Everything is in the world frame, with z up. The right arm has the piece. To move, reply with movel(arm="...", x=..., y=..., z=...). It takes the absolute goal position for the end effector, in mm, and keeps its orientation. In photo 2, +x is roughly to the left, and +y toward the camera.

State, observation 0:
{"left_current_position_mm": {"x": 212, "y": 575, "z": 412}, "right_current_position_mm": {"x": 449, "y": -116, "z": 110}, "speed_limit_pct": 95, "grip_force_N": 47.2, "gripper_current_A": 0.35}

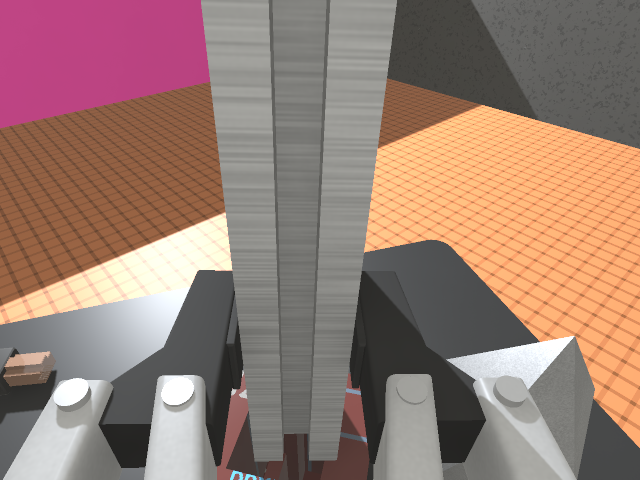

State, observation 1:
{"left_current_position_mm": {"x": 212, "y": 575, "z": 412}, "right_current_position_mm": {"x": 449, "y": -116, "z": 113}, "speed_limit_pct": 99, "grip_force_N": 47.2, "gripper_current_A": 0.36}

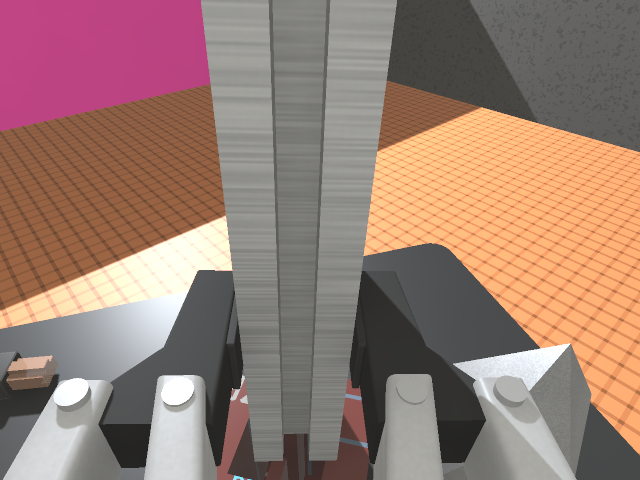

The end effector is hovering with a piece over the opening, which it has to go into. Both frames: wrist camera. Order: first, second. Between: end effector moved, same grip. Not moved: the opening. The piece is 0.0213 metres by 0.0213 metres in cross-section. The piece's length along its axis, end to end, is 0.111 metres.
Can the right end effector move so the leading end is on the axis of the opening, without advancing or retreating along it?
movel(arm="right", x=452, y=-113, z=113)
